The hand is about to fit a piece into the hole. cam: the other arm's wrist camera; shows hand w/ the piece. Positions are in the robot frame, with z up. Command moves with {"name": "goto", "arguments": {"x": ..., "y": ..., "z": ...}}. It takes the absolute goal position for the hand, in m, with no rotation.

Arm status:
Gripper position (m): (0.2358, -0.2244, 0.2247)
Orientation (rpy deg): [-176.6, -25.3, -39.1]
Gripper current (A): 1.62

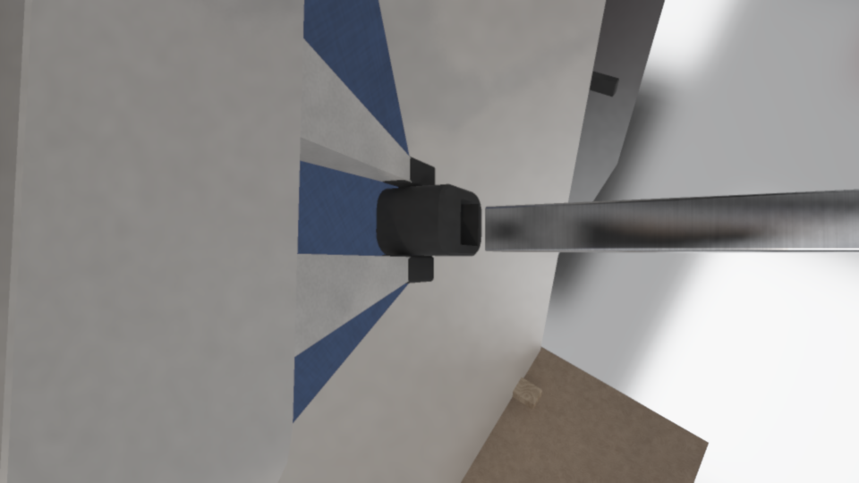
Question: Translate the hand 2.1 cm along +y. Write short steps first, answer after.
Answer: Now at (0.2358, -0.2244, 0.2247)
Move by (0.0000, 0.0210, 0.0000)
x: 0.2358 + 0.0000 = 0.2358
y: -0.2244 + 0.0210 = -0.2034
z: 0.2247 + 0.0000 = 0.2247
So: {"name": "goto", "arguments": {"x": 0.2358, "y": -0.2034, "z": 0.2247}}
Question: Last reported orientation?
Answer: [-176.6, -25.3, -39.1]
